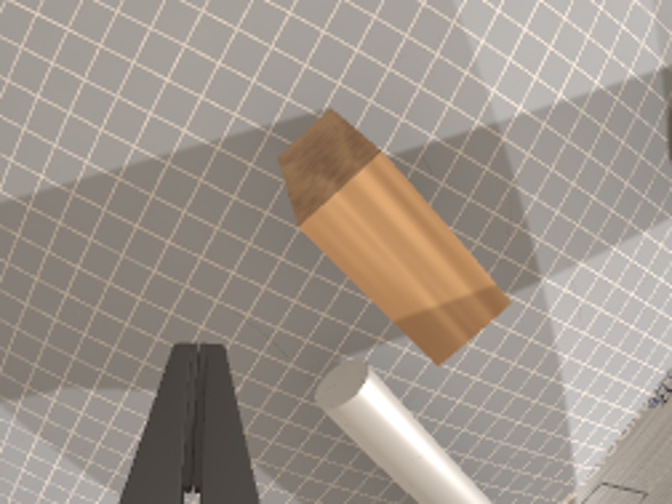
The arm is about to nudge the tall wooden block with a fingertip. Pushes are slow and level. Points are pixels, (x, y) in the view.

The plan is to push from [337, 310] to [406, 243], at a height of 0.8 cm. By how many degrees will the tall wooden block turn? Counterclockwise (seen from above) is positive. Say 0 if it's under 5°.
21
